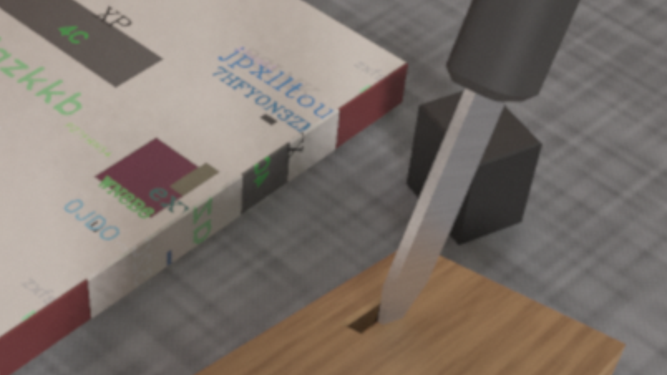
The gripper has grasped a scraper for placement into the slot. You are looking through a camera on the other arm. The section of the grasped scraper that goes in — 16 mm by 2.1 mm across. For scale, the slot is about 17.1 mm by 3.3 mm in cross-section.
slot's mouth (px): (371, 314)
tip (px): (390, 320)
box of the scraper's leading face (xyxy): [378, 315, 402, 324]
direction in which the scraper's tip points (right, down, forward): [-0.32, 0.85, 0.43]
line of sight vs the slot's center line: 65°

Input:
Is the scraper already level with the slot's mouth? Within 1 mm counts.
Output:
yes
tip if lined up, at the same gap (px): (372, 311)

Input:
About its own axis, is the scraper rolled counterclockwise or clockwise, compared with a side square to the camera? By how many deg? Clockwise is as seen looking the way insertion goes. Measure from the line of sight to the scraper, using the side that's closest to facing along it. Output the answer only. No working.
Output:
21° clockwise

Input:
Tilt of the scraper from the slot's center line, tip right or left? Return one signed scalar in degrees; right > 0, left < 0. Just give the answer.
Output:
-3

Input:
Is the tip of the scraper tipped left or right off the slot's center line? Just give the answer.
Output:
left

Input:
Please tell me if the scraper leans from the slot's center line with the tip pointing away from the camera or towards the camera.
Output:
towards

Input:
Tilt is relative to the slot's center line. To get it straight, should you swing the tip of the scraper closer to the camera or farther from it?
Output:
farther

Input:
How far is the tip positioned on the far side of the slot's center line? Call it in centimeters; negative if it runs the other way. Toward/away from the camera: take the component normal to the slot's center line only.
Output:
-0.08

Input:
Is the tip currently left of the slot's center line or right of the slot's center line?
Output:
right

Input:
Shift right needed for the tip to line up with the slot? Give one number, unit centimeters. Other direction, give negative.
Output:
-0.39

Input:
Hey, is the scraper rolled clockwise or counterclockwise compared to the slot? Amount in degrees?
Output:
5° clockwise
